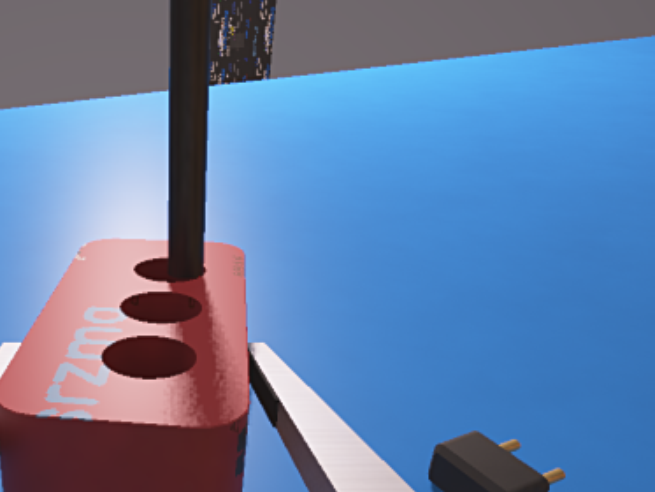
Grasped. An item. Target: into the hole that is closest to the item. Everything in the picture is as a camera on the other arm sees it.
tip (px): [185, 272]
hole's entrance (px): [169, 269]
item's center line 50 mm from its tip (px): [189, 29]
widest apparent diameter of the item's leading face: 36 px
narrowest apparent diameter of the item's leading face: 11 px
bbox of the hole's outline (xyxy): [133, 257, 206, 282]
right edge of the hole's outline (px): [206, 270]
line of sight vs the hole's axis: 70 degrees
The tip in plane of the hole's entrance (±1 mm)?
yes
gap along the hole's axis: 0.6 mm
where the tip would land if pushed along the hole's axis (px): [185, 275]
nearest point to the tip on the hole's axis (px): [169, 266]
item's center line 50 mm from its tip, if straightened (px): [194, 29]
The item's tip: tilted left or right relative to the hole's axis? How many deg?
right, 1 degree
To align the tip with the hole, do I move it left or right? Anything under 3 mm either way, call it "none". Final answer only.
left
